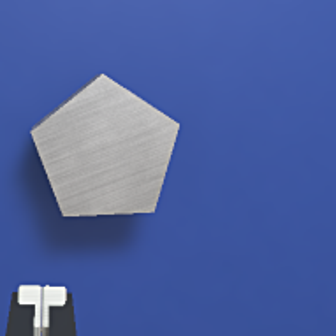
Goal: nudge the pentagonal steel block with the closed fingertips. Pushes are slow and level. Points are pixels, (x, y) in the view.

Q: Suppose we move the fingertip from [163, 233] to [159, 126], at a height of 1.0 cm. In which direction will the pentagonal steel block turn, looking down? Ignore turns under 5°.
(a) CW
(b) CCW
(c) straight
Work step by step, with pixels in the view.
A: In the view, it goes mostly up.
The center of mass is at [102, 148].
The push's line passes right of the center of mass.
Pushing up, right of the center of mass, turns it counterclockwise.
Answer: b
